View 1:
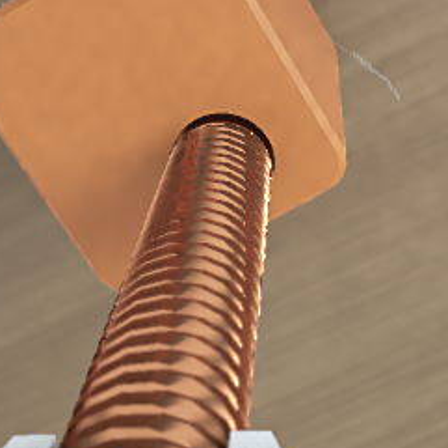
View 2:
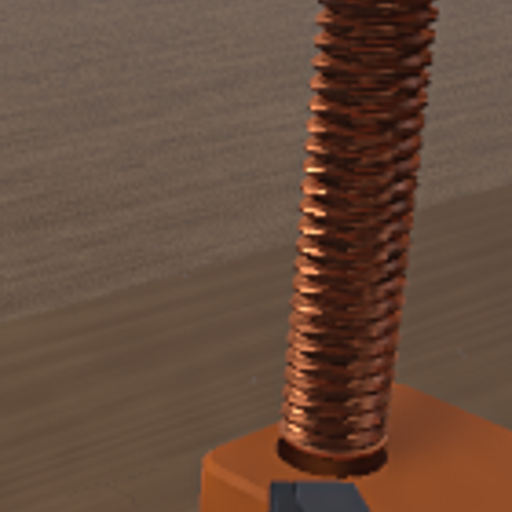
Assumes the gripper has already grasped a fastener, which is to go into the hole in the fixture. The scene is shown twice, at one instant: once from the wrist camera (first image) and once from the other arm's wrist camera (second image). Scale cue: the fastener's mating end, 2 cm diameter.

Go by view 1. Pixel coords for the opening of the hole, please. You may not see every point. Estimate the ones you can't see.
x=222, y=163
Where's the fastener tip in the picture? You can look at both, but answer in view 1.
x=221, y=168
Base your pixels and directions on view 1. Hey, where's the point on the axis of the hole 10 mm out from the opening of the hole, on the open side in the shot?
x=217, y=184
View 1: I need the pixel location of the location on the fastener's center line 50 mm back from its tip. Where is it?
x=187, y=313
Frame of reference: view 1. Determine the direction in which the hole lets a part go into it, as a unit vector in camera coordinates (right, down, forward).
[-0.02, -0.22, 0.97]
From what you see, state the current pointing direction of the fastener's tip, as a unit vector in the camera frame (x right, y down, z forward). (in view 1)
[-0.02, -0.23, 0.97]
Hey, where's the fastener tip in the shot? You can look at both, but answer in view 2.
x=333, y=436
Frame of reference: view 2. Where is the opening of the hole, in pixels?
x=331, y=451
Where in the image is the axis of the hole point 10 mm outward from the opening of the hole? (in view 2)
x=336, y=402
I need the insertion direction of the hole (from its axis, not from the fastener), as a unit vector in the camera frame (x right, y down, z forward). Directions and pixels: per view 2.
[0.00, 0.88, 0.47]
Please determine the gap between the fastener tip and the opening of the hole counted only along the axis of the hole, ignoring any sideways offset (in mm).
3.2 mm
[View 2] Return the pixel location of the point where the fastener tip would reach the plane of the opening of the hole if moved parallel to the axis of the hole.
x=331, y=452
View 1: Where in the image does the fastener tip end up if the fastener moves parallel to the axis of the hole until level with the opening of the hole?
x=222, y=162
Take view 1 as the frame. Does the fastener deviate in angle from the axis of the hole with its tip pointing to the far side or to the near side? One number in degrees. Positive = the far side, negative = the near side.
0
